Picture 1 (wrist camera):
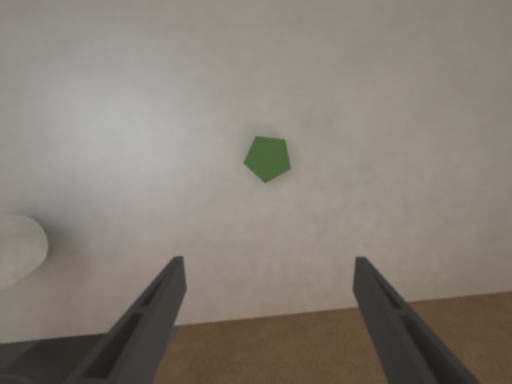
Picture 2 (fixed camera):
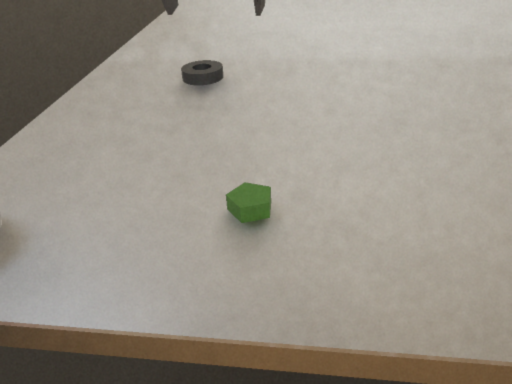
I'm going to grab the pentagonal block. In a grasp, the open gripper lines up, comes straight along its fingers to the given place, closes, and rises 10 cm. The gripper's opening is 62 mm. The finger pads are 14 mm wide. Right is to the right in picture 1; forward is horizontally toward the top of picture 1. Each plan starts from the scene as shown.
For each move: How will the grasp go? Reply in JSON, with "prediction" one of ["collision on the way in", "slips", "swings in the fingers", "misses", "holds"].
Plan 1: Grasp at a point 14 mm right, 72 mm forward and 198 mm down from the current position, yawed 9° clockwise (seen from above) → {"prediction": "slips"}
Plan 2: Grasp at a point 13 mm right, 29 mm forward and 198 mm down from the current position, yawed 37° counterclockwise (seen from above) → {"prediction": "holds"}
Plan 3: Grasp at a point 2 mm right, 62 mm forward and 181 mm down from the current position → {"prediction": "misses"}
